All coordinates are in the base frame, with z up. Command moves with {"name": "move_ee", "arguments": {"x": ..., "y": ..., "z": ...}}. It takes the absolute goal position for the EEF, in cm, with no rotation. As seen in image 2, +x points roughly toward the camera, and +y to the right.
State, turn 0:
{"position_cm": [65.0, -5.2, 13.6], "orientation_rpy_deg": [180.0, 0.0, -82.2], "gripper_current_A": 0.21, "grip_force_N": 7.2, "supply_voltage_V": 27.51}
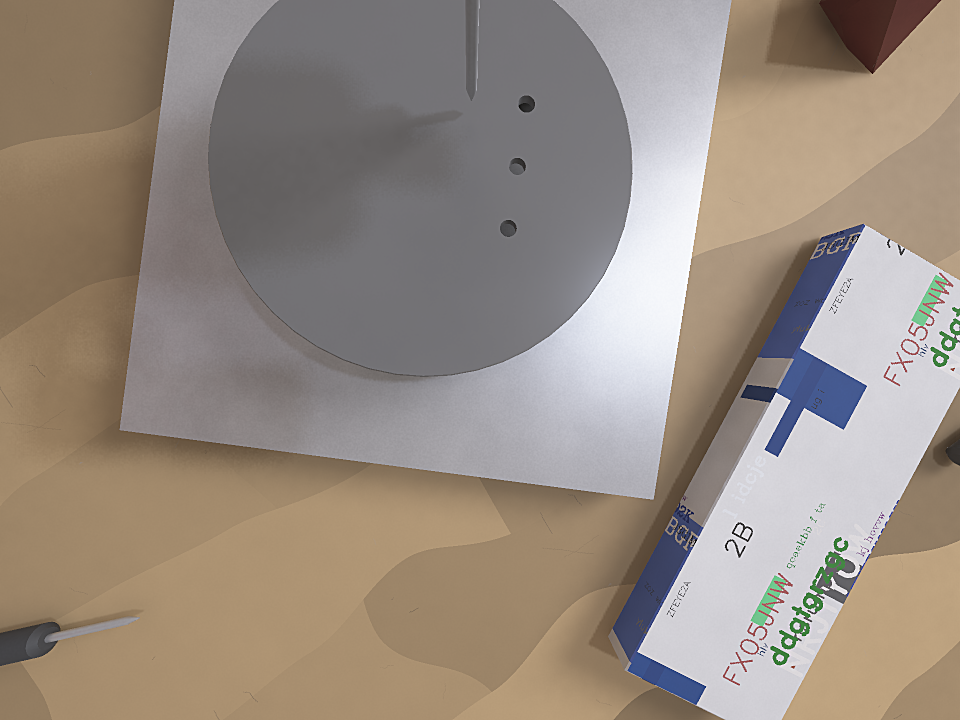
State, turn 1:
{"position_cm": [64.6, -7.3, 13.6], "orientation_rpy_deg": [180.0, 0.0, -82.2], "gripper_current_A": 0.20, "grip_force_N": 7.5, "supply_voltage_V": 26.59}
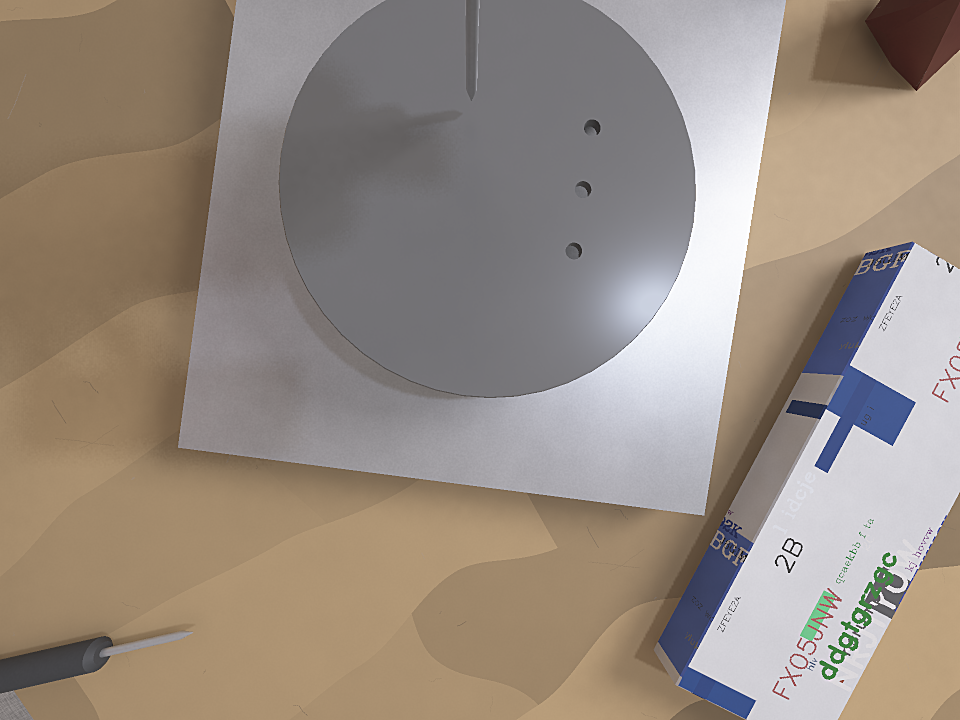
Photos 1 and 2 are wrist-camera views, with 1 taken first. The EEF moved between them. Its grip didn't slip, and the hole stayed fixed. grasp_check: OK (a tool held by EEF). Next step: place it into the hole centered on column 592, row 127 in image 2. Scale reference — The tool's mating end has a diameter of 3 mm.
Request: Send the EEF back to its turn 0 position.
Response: {"name": "move_ee", "arguments": {"x": 65.0, "y": -5.2, "z": 13.6}}
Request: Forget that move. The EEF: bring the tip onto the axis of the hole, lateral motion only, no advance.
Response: {"name": "move_ee", "arguments": {"x": 64.4, "y": -3.6, "z": 13.6}}
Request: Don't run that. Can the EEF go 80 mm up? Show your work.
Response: Now at [64.6, -7.3, 13.6]
Move by [0.0, 0.0, 8.0]
x: 64.6 + 0.0 = 64.6
y: -7.3 + 0.0 = -7.3
z: 13.6 + 8.0 = 21.6
Final answer: {"name": "move_ee", "arguments": {"x": 64.6, "y": -7.3, "z": 21.6}}
